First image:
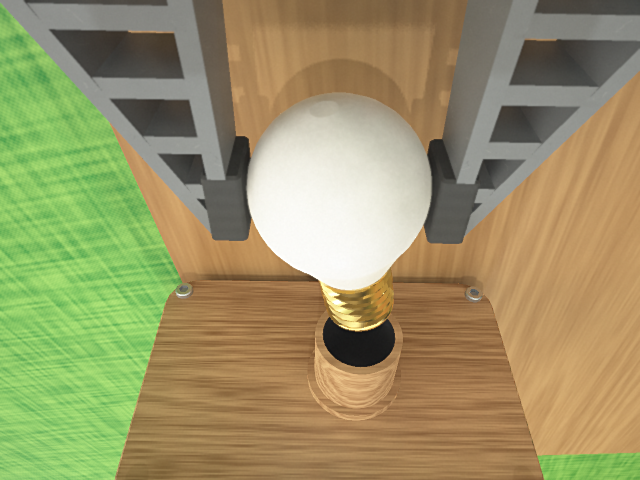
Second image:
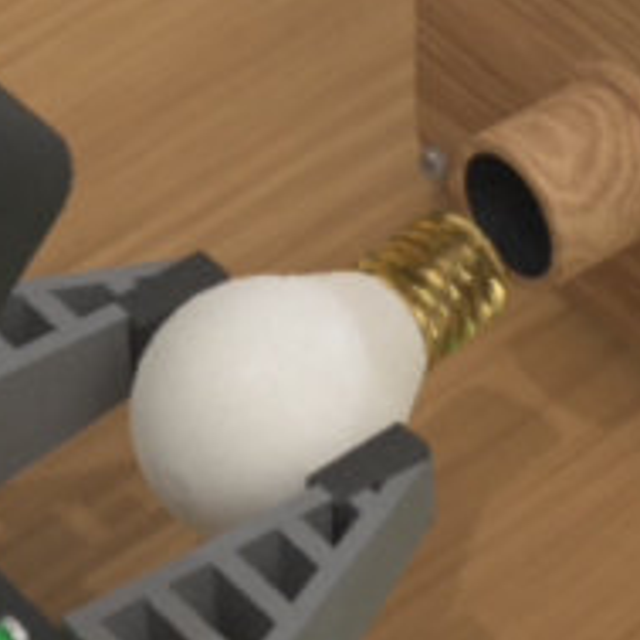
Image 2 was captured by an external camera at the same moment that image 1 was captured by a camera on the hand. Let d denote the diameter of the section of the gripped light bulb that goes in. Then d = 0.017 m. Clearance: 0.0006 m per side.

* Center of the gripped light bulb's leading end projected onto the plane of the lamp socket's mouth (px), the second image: (508,237)
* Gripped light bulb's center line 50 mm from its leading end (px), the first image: (328,131)
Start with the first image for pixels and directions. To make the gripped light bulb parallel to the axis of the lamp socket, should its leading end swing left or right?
Left
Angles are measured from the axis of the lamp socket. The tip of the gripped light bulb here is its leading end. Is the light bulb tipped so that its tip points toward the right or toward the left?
Its tip points toward the right.
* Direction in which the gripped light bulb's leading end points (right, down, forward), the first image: [0.16, 0.67, 0.73]
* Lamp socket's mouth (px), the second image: (508,215)
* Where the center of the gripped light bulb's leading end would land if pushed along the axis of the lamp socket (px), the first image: (357,322)
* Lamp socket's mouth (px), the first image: (358,334)
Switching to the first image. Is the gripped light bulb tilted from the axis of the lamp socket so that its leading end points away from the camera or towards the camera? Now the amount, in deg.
Away, 3 degrees
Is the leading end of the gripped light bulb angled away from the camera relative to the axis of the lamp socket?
Yes
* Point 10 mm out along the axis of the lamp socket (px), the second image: (448,248)
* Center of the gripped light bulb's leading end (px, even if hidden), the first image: (360,303)
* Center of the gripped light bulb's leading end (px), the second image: (461,263)
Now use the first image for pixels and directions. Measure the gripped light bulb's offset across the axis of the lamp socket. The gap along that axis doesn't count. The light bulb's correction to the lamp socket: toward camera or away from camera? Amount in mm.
Toward camera, 3.7 mm.
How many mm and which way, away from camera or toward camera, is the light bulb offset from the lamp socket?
3.7 mm away from the camera.
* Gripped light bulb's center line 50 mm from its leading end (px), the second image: (199,466)
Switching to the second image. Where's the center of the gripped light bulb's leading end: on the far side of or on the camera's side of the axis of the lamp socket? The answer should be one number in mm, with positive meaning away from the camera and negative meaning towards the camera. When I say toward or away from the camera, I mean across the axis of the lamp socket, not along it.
+2.8
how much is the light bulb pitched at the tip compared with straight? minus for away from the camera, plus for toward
-8°
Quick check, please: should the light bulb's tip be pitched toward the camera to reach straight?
Yes
